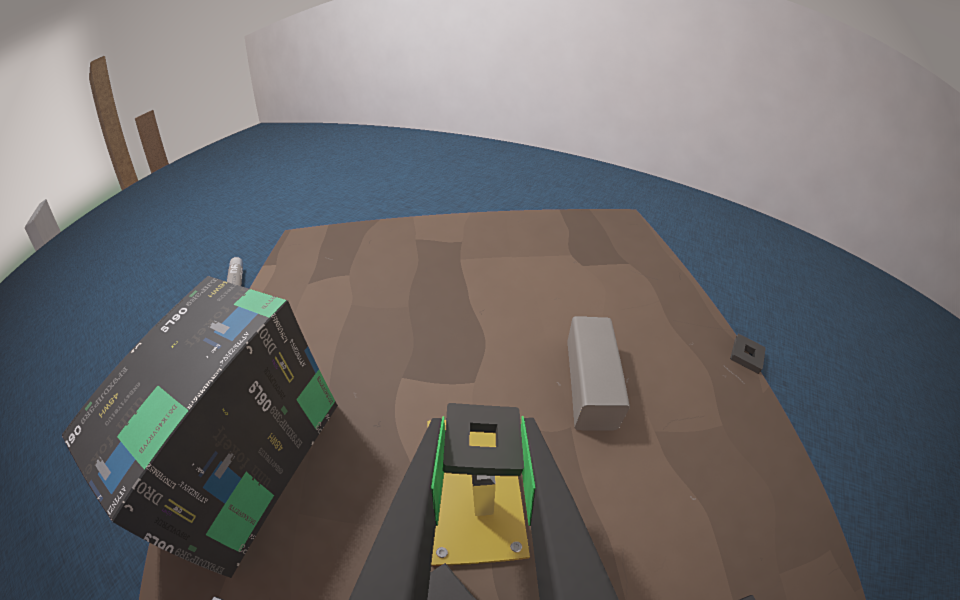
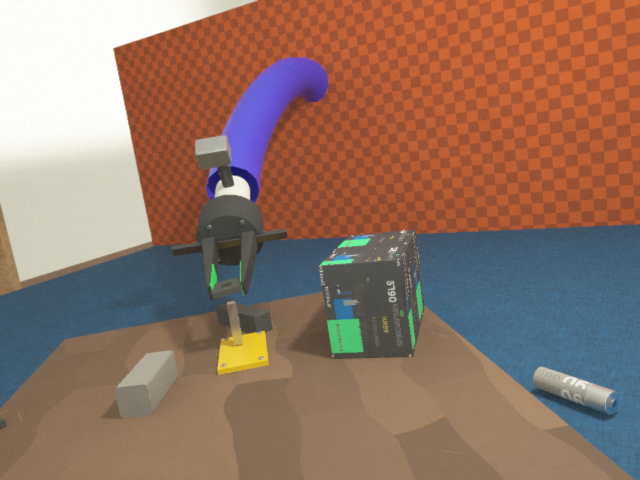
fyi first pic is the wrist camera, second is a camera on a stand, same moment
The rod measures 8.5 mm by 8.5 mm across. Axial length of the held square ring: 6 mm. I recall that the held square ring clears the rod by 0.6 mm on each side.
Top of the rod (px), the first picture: [483, 473]
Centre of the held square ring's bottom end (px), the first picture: [482, 443]
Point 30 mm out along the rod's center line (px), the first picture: [482, 435]
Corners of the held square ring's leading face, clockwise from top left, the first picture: [446, 412], [516, 416], [521, 477], [442, 473]
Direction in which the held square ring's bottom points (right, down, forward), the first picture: [-0.11, 0.82, 0.57]
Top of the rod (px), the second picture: [230, 300]
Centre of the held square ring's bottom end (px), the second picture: [228, 290]
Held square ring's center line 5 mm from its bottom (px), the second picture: [226, 285]
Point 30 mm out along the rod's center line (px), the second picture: [225, 269]
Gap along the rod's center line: 11.7 mm
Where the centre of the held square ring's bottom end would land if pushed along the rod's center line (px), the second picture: [230, 302]
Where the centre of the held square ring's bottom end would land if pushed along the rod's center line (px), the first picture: [482, 457]
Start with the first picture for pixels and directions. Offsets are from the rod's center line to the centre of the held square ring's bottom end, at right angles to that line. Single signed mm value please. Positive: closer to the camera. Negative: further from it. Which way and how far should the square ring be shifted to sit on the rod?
6.5
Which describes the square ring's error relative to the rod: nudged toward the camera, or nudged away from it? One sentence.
It's nudged away from the camera.
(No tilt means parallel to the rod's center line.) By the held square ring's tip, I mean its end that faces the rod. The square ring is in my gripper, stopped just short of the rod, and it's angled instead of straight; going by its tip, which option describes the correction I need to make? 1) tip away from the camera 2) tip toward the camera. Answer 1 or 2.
1
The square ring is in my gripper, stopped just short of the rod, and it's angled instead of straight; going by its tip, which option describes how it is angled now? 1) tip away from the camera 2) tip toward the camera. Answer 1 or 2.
2
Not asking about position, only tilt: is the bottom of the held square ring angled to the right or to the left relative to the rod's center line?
Left
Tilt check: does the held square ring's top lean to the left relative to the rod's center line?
No
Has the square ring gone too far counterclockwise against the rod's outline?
No
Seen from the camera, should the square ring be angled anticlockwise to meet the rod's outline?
Yes
